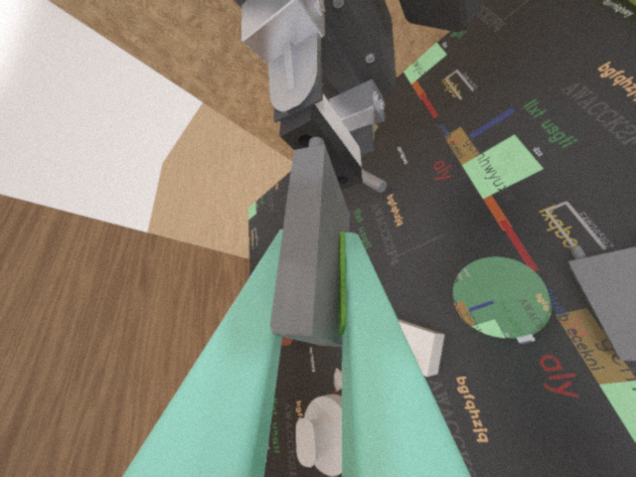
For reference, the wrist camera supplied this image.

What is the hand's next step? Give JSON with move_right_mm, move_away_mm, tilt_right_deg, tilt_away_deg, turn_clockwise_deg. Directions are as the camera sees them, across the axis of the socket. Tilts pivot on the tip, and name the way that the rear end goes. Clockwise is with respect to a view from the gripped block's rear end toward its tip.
{"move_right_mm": -0.6, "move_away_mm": 5.5, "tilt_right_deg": 3, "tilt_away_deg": 1, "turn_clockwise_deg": -16}
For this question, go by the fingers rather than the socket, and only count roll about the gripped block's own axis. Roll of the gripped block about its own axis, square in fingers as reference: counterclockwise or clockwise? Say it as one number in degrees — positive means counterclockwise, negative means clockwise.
18
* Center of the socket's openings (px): (325, 162)
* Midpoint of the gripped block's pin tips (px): (327, 169)
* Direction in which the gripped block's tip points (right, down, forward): [0.06, -0.90, 0.43]
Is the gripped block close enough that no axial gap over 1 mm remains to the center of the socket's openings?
No
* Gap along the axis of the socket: 8 mm
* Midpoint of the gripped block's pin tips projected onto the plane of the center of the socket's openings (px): (327, 154)
